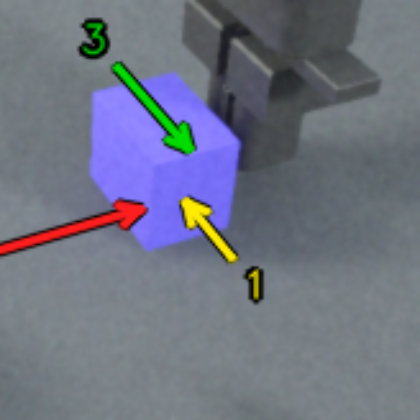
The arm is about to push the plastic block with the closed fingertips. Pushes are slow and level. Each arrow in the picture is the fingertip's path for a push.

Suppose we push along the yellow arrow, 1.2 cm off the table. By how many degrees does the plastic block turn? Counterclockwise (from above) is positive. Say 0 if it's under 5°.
0
